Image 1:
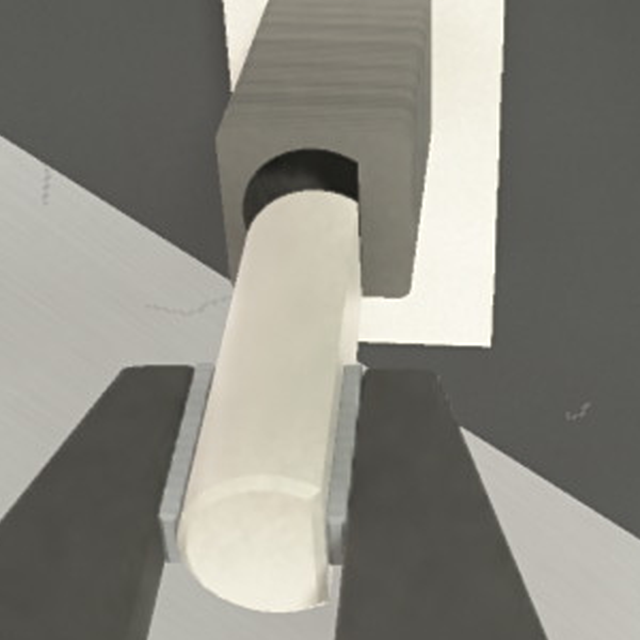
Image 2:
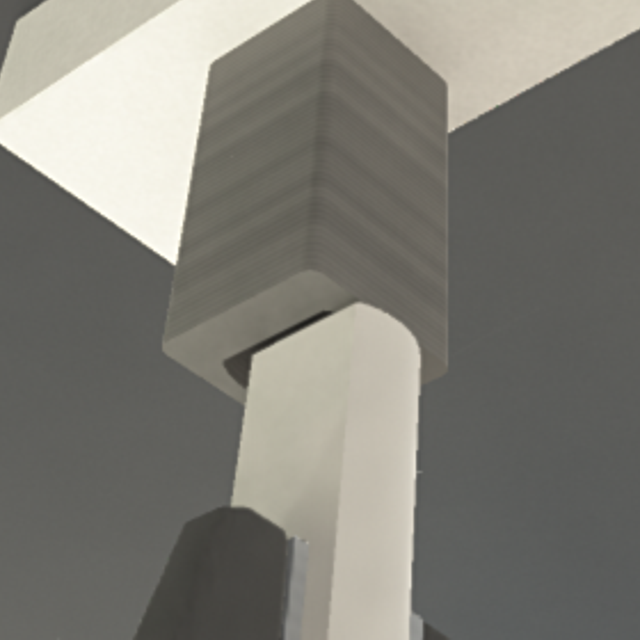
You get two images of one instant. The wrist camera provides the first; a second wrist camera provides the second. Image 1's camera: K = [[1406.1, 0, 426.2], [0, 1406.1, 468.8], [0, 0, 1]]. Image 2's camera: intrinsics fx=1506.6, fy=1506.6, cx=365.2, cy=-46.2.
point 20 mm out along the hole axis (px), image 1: (286, 344)
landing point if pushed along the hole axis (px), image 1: (319, 249)
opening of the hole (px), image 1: (316, 216)
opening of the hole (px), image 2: (305, 359)
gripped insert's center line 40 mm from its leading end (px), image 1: (270, 552)
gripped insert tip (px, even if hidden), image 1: (318, 251)
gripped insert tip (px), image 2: (336, 346)
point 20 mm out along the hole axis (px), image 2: (285, 600)
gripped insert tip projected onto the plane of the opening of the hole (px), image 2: (336, 343)
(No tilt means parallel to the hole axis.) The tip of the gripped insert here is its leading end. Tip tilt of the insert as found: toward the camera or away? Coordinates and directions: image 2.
As found, the tip is tilted 2° away from the camera.
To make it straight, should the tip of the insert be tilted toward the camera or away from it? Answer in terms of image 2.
The tip should be tilted 2° toward the camera.
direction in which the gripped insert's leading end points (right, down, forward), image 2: [0.06, -0.63, 0.78]
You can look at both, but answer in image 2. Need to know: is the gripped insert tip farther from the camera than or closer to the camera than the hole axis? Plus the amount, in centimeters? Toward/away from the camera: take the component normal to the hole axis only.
closer, 0.25 cm
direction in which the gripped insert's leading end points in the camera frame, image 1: [0.03, -0.65, 0.76]
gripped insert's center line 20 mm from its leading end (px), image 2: (314, 585)
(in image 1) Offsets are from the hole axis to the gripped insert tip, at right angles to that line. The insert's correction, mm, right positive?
-0.9 mm
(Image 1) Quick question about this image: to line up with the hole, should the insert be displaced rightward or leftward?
It should be displaced leftward.
